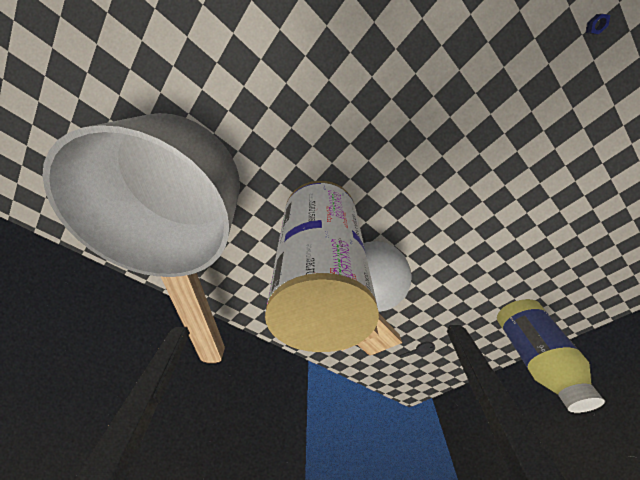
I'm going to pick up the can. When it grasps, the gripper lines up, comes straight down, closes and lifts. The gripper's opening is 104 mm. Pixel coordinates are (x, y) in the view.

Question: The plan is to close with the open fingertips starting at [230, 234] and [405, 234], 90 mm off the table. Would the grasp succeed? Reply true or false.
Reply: false
